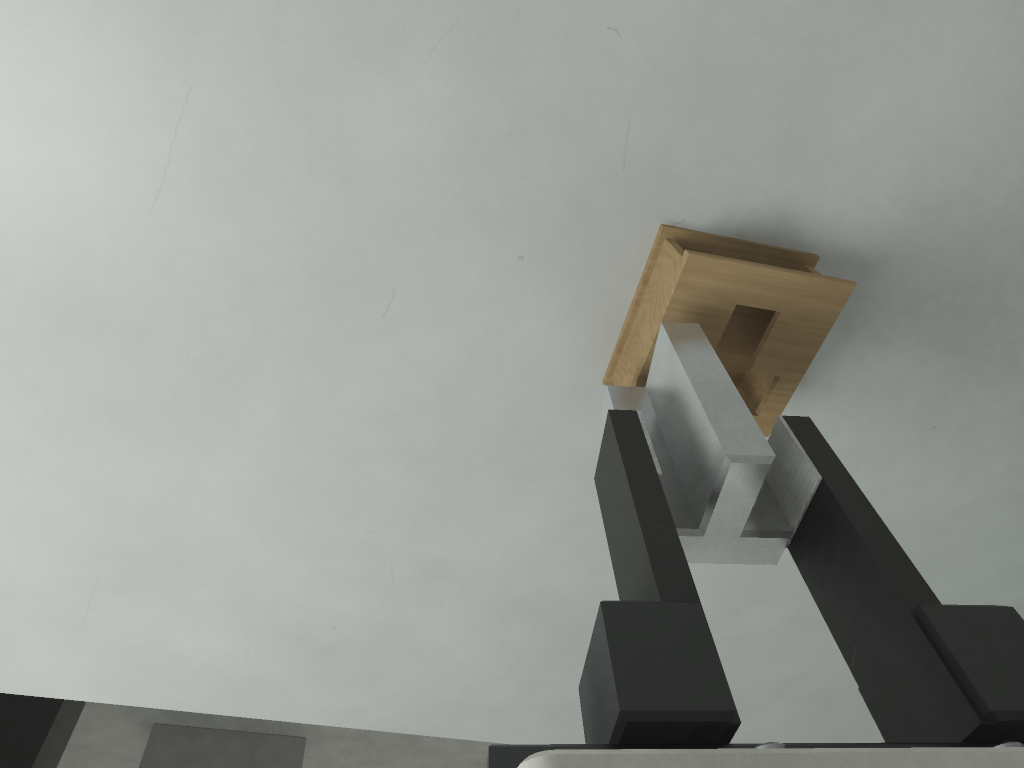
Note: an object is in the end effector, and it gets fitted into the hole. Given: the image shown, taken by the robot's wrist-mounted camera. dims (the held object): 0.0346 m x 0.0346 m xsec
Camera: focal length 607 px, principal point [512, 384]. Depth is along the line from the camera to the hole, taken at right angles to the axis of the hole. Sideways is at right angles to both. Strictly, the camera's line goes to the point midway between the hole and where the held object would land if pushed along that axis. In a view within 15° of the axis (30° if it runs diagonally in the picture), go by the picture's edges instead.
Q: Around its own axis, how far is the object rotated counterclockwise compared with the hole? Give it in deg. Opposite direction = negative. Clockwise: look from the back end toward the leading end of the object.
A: 9.1
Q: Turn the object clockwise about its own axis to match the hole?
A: yes
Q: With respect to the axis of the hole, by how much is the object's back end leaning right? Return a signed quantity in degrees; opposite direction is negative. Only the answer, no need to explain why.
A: -4.5
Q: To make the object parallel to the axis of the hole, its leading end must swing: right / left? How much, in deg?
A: 4.5° left
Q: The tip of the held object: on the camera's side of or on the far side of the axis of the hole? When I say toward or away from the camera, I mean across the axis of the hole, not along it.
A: camera's side
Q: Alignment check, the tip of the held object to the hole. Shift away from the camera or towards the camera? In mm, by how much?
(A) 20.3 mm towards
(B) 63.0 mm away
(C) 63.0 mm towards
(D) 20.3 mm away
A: D
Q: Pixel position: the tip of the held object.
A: [665, 370]
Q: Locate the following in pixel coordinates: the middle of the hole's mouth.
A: [732, 361]
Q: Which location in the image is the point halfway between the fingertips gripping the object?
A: [698, 448]
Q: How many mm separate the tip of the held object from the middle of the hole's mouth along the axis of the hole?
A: 9.9 mm
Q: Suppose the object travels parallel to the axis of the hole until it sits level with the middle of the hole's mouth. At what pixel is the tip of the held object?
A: [655, 353]
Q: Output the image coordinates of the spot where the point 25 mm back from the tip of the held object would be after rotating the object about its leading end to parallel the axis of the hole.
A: [696, 421]
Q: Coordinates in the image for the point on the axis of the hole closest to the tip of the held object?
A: [745, 378]
